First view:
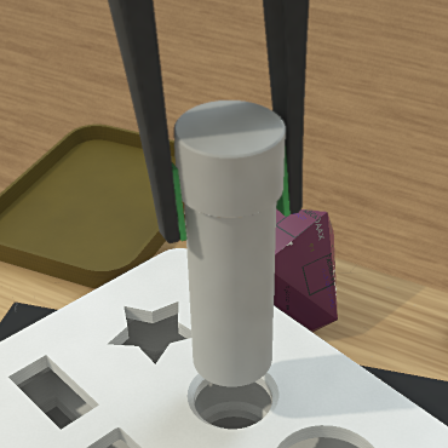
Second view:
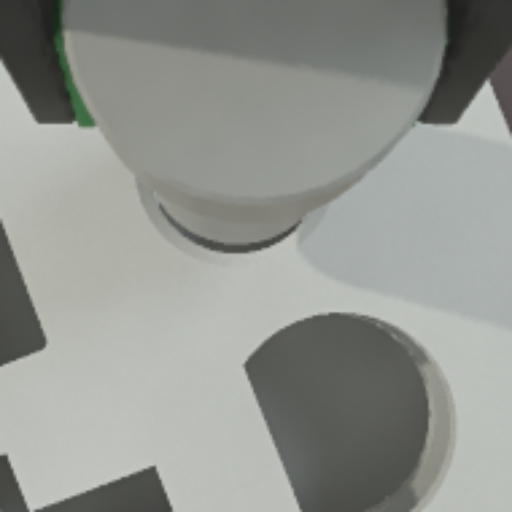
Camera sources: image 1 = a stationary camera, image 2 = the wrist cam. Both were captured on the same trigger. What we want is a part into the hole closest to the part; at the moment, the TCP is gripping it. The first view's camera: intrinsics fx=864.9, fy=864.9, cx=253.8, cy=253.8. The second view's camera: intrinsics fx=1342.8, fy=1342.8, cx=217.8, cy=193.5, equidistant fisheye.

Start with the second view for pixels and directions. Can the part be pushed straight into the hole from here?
Yes. It's lined up and straight, so push it straight in.
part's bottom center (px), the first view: (232, 357)
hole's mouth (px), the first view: (233, 394)
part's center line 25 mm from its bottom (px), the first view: (231, 296)
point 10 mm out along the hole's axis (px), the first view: (232, 372)
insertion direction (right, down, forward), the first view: [-0.01, 0.78, 0.63]
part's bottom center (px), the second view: (237, 151)
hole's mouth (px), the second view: (236, 165)
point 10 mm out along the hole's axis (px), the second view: (237, 157)
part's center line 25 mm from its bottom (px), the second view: (241, 123)
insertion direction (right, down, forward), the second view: [0.00, 0.09, 1.00]
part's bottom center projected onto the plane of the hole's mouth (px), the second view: (236, 165)
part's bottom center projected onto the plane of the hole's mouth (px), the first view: (233, 394)
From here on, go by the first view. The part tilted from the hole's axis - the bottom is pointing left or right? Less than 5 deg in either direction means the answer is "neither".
neither
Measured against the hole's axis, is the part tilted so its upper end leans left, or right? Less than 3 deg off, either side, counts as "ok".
ok
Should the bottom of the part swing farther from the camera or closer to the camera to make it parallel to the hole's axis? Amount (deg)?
0 deg
